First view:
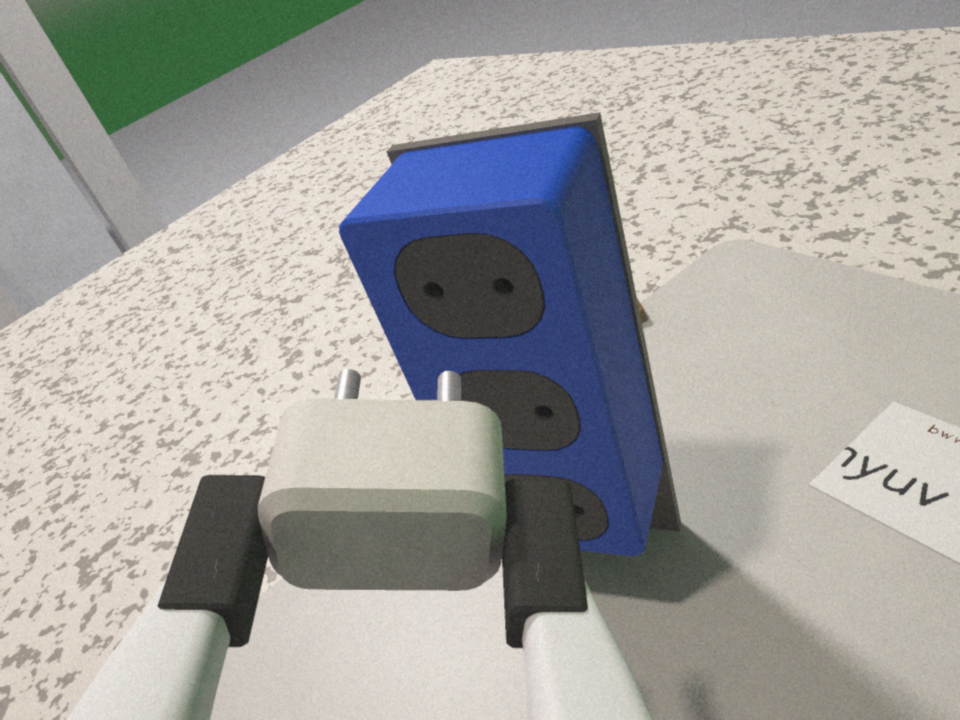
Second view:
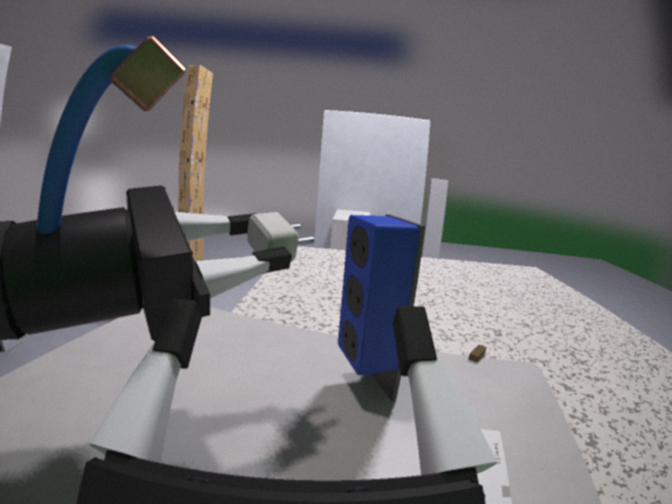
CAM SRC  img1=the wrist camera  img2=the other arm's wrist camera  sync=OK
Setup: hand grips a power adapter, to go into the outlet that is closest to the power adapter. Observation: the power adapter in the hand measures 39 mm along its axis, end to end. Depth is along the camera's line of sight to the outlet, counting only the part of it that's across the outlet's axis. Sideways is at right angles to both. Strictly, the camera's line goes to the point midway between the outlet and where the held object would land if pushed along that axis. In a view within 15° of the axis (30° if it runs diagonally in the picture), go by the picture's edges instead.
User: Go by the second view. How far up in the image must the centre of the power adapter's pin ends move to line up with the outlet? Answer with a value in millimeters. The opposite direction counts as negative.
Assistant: -9.4
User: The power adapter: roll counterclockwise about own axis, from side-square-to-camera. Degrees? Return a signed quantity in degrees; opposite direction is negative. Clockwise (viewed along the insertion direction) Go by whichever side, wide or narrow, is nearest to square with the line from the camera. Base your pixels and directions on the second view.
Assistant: -34
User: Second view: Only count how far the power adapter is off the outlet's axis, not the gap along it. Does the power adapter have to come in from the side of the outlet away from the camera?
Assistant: No
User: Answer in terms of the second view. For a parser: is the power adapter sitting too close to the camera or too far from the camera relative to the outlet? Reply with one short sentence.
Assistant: It is too close to the camera.
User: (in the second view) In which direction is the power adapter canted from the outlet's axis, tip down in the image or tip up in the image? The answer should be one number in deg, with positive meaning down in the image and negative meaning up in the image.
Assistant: -8
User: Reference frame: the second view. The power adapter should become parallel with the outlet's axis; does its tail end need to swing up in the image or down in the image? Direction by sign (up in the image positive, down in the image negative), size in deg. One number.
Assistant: 8
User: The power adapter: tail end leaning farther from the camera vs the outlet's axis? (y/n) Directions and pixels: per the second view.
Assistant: No
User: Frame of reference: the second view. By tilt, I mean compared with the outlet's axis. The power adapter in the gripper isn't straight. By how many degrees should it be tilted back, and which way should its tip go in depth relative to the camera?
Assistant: 19°, tip toward the camera
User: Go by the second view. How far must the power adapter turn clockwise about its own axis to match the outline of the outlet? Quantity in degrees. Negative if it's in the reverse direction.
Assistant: -20
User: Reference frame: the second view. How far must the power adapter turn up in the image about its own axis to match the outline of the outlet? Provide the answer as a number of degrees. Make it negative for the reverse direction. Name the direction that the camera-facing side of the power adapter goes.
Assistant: 20
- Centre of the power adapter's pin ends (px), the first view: (399, 376)
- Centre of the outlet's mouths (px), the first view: (467, 289)
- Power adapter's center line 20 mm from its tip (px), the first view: (392, 455)
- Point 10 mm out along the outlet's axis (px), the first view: (453, 314)
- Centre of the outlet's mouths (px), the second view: (358, 246)
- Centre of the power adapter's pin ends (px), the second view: (306, 233)
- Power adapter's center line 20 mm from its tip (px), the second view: (282, 236)
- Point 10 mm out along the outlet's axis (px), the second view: (347, 246)
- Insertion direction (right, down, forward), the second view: [0.95, 0.00, 0.31]
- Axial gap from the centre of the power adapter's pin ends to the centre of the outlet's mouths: 44.3 mm
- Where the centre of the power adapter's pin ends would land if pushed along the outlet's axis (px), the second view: (362, 234)
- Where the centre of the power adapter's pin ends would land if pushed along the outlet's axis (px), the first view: (475, 250)
